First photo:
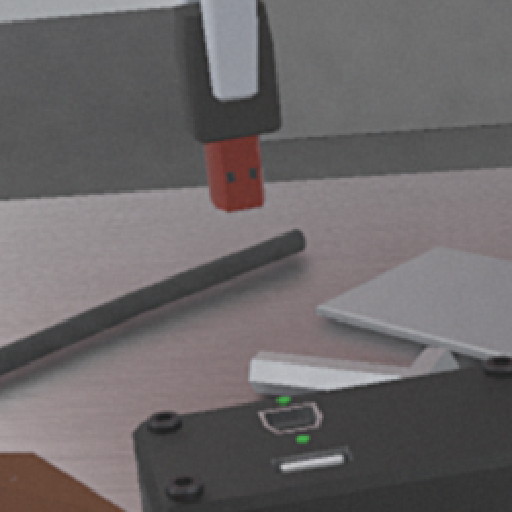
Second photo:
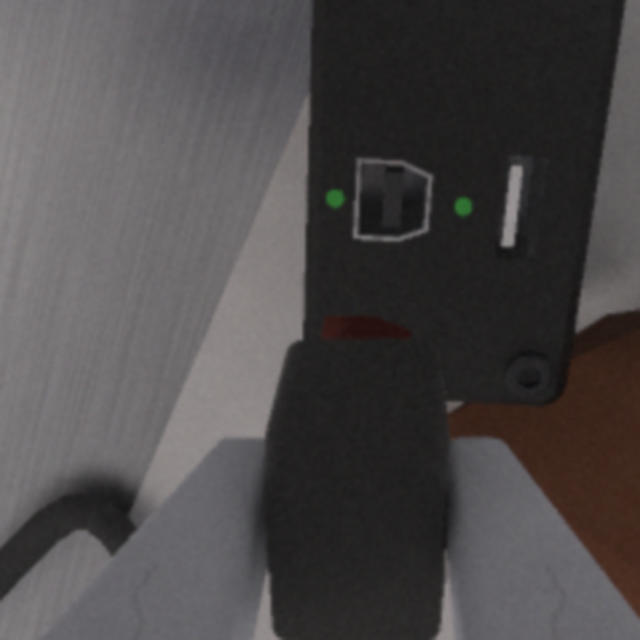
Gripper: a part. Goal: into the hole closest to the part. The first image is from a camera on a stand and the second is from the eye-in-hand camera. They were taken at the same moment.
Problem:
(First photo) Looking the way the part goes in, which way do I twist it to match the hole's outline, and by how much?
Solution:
Clockwise, 4°

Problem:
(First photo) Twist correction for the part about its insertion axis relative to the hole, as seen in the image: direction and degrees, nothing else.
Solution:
clockwise 4°

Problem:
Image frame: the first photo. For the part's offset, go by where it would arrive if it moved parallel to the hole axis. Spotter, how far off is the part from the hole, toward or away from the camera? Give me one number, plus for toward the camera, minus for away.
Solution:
-1.0 mm
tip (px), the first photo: (240, 203)
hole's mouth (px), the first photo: (292, 418)
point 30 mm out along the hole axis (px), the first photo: (275, 248)
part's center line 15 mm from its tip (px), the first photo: (230, 111)
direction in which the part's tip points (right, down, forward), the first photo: [0.12, 0.93, 0.36]
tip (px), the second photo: (368, 359)
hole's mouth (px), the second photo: (392, 201)
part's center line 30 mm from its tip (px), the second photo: (355, 549)
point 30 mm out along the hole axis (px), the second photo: (391, 281)
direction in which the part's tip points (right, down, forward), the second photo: [0.01, -0.44, 0.90]
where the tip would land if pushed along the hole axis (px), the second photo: (376, 238)
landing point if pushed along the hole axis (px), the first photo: (262, 419)

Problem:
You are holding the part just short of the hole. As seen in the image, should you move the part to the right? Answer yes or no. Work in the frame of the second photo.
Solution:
Yes

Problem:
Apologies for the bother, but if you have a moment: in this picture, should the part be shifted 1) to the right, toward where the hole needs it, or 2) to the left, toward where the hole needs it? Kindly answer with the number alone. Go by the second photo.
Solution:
1
